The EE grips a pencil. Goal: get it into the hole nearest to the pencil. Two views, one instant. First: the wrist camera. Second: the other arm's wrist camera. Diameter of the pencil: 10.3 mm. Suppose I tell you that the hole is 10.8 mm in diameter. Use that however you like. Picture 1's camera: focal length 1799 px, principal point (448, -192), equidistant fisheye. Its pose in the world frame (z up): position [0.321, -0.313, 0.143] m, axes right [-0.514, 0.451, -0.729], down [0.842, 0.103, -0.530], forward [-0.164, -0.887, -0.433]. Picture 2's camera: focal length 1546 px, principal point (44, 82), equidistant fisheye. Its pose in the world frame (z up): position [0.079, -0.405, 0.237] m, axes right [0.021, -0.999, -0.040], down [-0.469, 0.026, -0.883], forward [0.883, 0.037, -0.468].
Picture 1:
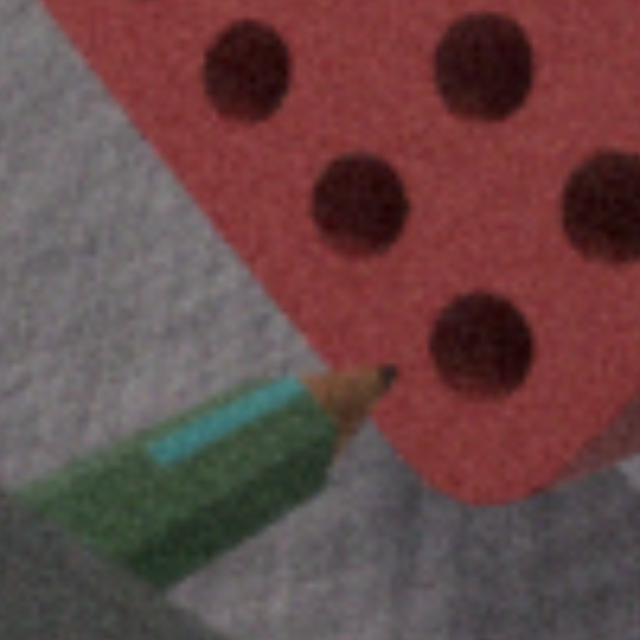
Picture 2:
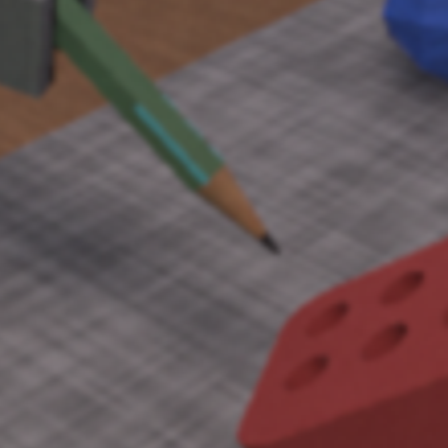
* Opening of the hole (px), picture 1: (481, 347)
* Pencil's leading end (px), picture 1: (393, 371)
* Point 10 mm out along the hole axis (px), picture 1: (432, 356)
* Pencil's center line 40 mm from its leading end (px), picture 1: (154, 506)
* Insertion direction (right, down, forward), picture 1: [0.44, 0.19, 0.88]
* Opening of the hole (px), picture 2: (327, 319)
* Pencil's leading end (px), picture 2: (279, 254)
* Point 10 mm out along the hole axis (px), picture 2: (301, 282)
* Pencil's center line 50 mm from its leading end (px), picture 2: (113, 73)
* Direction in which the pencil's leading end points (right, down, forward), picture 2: [0.68, 0.73, 0.05]
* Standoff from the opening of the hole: 17.7 mm
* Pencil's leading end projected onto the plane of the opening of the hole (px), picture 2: (325, 319)
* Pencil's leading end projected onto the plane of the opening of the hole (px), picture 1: (483, 354)
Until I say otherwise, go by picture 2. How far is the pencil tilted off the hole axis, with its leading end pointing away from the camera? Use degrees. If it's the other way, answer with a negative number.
-7
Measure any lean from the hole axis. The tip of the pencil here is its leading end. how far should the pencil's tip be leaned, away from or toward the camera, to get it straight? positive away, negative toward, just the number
+7°
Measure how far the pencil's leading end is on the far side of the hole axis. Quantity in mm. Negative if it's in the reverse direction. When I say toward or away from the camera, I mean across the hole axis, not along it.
0.6
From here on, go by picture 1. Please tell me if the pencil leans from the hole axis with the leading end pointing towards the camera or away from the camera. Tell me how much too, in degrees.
Away, 3°
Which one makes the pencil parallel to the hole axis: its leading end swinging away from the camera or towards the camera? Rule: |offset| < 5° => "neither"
neither
